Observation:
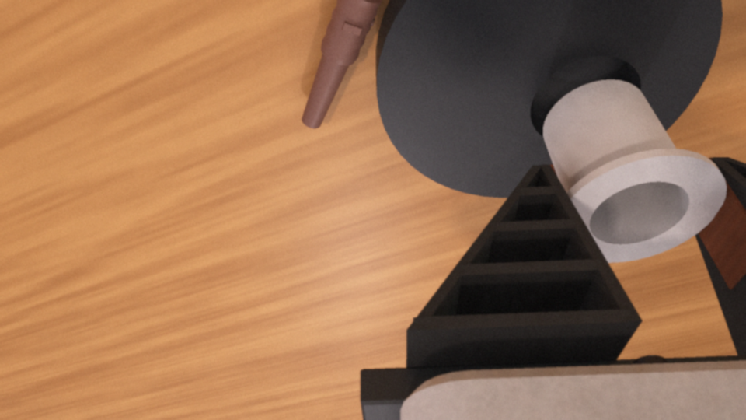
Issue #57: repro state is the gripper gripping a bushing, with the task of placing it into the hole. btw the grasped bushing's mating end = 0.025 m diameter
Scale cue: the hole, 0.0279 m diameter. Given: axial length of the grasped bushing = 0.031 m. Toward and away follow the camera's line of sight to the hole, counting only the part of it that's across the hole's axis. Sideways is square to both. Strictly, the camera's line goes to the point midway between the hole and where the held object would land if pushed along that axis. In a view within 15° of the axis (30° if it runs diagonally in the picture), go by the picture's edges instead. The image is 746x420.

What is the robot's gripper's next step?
It's lined up and straight, so push it straight in.
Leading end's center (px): (593, 122)
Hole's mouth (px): (584, 103)
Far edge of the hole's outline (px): (600, 136)
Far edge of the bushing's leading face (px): (608, 152)
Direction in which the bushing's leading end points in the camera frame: [-0.02, -0.74, 0.67]
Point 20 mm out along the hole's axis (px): (609, 154)
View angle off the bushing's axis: 44°
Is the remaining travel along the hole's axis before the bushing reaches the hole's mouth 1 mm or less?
No
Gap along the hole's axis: 7.8 mm
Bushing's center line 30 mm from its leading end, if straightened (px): (636, 210)
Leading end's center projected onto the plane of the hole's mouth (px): (584, 103)
